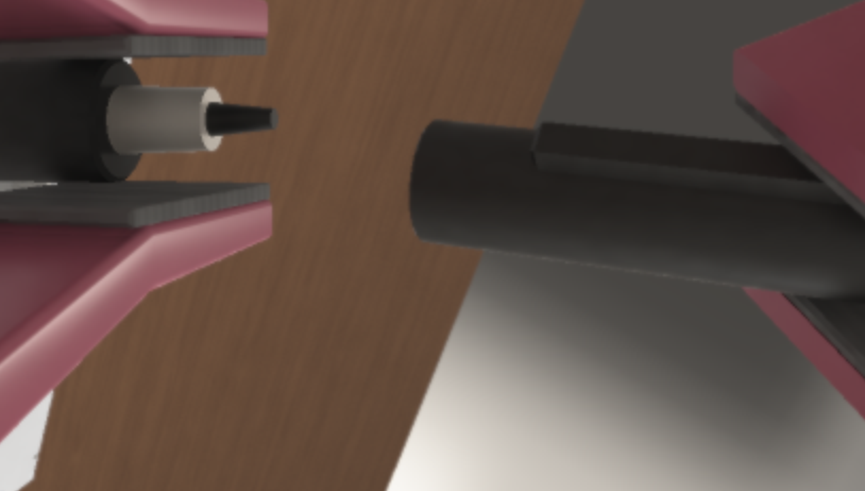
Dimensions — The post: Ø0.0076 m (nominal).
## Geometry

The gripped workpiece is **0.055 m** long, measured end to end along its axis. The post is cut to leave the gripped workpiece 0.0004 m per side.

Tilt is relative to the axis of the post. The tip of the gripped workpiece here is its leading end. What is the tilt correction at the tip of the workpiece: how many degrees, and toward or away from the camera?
4° toward the camera
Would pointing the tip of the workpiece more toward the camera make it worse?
No
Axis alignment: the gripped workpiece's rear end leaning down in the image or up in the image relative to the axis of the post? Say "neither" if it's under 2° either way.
down
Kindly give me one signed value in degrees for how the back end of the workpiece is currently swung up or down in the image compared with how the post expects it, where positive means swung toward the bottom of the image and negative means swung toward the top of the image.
+6°
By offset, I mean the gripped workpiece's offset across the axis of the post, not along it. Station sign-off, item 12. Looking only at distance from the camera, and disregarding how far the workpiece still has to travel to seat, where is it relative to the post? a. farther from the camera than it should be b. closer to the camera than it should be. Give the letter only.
b
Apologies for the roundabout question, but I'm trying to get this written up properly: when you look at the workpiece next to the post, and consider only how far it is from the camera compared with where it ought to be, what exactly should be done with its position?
Move it farther from the camera
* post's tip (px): x=274, y=118
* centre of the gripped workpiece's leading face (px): x=428, y=180
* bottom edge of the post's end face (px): x=274, y=129
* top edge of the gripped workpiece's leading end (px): x=434, y=118
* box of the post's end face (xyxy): [270, 108, 278, 129]
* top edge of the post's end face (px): x=274, y=108
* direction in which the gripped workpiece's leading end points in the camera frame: [-0.89, -0.08, 0.44]
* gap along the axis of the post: 19.2 mm
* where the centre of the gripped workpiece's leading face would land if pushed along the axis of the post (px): x=239, y=178
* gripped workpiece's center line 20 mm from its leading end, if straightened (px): x=648, y=182
